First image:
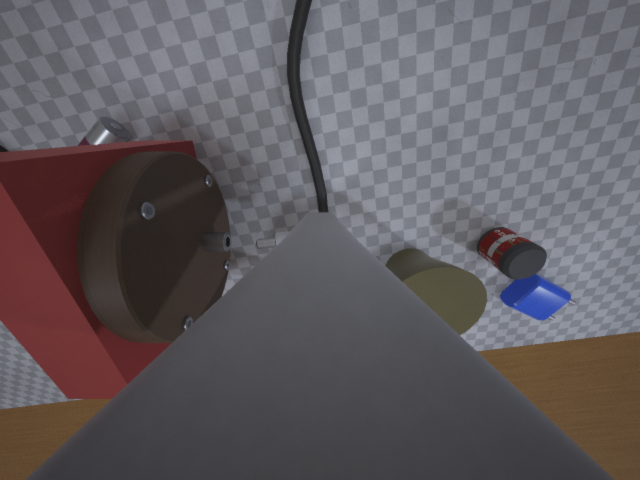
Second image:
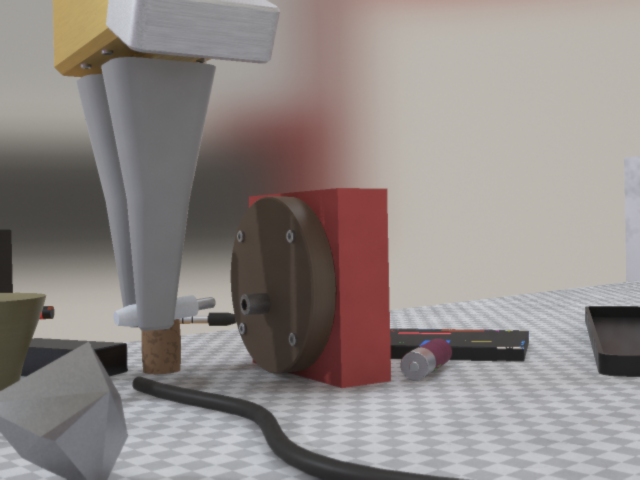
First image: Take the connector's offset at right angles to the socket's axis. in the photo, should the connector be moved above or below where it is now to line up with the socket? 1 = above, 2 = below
1

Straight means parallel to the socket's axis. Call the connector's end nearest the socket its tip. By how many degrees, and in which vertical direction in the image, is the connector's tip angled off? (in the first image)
6.0° down

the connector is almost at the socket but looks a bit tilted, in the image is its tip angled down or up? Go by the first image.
its tip is angled down.

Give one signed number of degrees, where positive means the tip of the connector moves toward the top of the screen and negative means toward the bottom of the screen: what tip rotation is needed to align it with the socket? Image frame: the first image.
6.0

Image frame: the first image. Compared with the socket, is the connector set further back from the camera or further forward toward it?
Further forward

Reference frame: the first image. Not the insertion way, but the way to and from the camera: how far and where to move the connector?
2.1 mm farther from the camera
